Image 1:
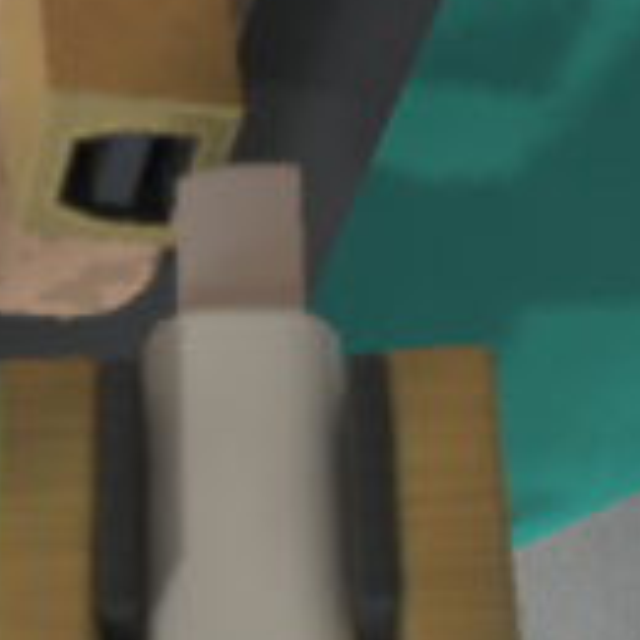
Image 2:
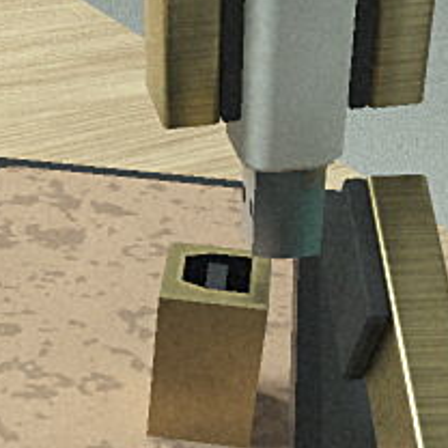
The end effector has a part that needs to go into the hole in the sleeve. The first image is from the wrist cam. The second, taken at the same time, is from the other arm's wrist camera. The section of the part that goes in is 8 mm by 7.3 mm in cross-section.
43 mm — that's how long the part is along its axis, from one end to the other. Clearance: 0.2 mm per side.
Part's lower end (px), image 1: (238, 206)
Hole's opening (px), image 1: (124, 177)
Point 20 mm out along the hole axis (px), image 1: (153, 439)
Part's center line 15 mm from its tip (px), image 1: (243, 409)
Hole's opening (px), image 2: (217, 271)
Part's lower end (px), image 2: (278, 241)
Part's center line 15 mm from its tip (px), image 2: (284, 120)
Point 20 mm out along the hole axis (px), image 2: (236, 107)
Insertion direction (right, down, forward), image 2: [-0.01, 0.84, 0.54]
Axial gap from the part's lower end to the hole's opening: 3.5 mm
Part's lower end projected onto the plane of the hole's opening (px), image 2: (274, 268)
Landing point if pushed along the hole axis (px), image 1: (231, 163)
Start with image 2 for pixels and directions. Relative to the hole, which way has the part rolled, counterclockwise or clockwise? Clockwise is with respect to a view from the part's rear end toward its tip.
Counterclockwise
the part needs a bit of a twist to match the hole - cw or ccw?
cw
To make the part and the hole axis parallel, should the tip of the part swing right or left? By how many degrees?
4° left
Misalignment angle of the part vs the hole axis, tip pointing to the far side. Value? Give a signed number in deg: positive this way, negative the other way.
3
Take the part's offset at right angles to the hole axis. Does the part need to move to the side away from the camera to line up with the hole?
No
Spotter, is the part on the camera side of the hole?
No
